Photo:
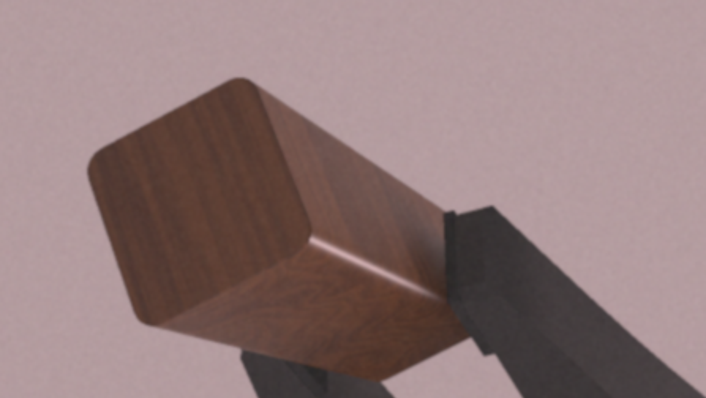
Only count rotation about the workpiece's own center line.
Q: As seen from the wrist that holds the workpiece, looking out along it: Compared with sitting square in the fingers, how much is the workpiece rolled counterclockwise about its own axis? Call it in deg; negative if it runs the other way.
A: -13
